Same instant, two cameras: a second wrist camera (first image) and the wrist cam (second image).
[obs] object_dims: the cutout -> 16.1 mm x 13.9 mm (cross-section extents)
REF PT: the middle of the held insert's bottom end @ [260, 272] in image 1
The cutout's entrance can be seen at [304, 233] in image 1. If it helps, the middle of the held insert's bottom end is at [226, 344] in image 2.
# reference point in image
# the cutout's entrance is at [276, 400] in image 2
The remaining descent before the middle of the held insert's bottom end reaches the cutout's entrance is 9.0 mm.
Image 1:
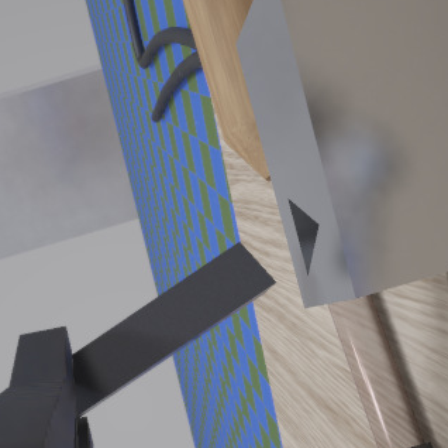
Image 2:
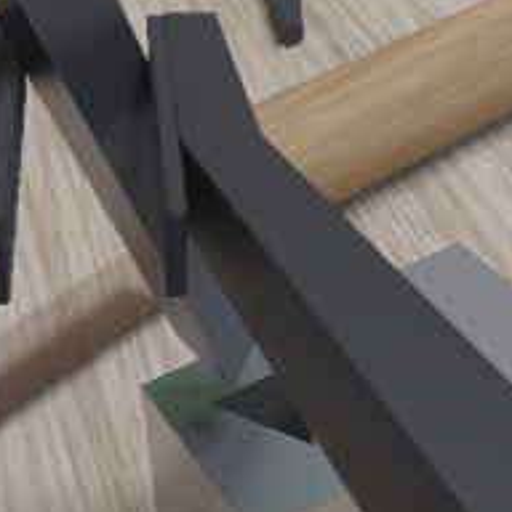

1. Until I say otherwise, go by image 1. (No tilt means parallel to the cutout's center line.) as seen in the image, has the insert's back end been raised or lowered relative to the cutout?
it's been lowered.
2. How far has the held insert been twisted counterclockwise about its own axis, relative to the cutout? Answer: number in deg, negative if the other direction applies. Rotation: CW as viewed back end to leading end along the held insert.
-24.4
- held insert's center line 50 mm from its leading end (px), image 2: [80, 73]
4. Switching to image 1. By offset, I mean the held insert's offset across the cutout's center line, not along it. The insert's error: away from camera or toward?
Away from the camera.
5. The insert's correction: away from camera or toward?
Toward the camera.
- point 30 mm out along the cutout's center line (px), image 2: [268, 227]
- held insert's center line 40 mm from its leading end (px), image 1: [95, 383]
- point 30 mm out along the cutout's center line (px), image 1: [155, 277]
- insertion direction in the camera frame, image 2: [0.05, 0.85, 0.53]
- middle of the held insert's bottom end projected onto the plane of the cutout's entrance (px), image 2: [229, 393]
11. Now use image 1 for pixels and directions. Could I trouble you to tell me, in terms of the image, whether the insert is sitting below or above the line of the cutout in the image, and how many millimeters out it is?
Below, 4.8 mm
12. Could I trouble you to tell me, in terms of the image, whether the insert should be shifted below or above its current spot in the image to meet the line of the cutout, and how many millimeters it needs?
Above, 4.8 mm
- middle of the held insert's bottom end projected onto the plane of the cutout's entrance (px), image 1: [303, 259]
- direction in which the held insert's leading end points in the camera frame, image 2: [0.32, 0.72, 0.62]
